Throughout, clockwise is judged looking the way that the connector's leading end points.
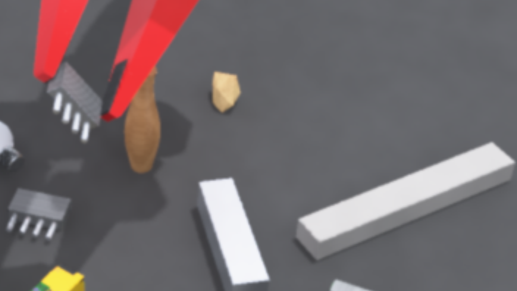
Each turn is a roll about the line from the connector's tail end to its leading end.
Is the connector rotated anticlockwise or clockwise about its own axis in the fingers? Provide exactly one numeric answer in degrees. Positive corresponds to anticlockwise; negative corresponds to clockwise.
18
